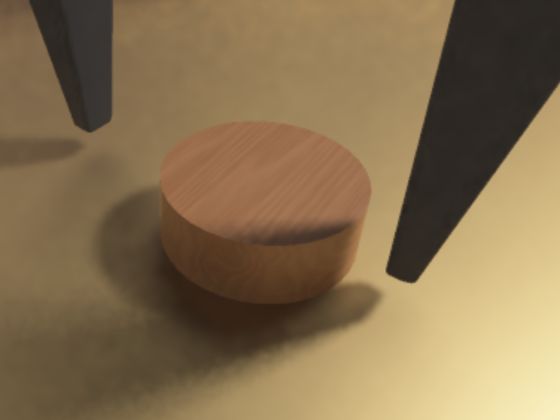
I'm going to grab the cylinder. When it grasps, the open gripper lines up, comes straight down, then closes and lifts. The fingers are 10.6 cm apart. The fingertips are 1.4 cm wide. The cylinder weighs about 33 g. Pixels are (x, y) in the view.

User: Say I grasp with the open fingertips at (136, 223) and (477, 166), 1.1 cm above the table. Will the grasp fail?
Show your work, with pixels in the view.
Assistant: Way in: clear.
The fingers overlap it by 1.0 cm from their tips.
Width at the pads: 5.7 cm
Once gripped, the pads press on it head-on.
Weight: about 33 g
Center of mass: (259, 204), 0.0 cm horizontally from the middle of where it's gripped
The pads can hold that.
Answer: No.
